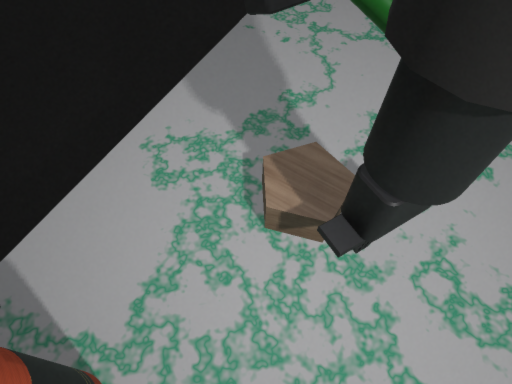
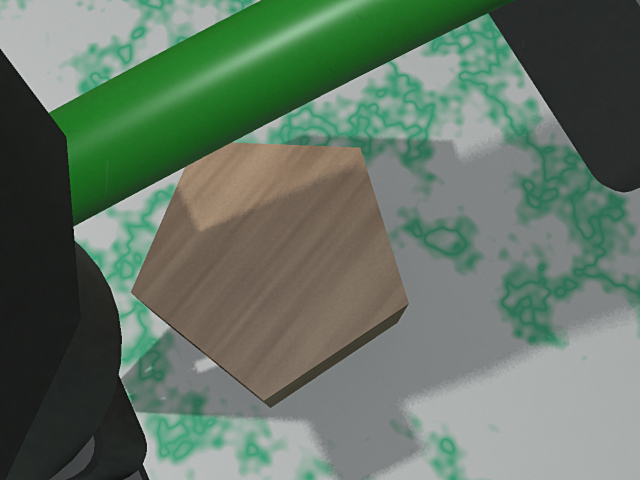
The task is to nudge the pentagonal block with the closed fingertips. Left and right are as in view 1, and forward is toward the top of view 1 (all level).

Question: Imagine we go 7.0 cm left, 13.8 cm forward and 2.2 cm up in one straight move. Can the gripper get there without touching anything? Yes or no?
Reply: No
